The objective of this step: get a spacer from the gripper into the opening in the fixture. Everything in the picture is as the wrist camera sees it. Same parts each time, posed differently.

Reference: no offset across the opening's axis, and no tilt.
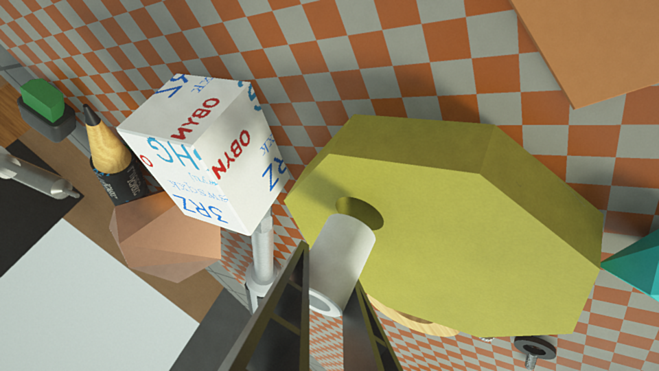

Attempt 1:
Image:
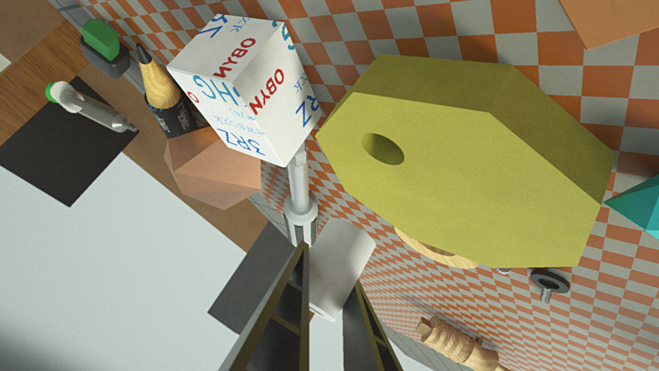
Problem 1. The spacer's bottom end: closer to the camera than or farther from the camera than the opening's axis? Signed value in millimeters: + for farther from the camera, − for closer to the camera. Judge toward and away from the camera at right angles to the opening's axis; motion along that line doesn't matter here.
-4
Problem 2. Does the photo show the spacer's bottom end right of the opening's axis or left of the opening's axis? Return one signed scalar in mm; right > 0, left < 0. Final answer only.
5
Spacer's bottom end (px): (351, 233)
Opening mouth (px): (382, 149)
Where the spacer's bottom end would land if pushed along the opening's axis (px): (398, 151)
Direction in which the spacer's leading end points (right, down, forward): [0.50, -0.79, 0.36]
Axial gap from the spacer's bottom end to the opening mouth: 29 mm

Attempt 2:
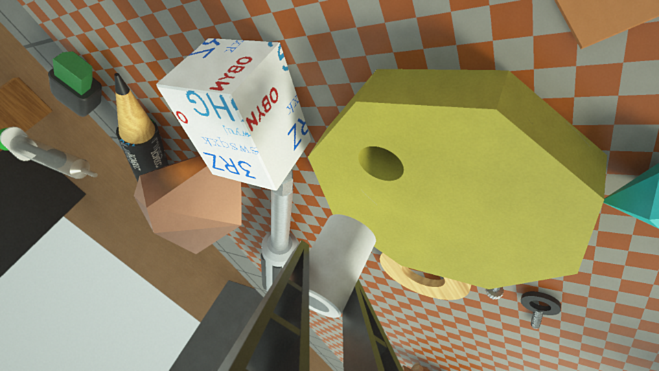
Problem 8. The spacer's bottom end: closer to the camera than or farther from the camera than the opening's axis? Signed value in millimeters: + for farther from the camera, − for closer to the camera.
1
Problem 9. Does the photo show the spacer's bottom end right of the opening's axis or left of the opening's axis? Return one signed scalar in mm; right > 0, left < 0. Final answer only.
1
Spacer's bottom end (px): (351, 231)
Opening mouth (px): (380, 164)
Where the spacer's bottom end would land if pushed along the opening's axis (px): (383, 167)
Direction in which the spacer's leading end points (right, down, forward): [0.44, -0.74, 0.51]
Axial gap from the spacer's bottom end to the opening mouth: 24 mm
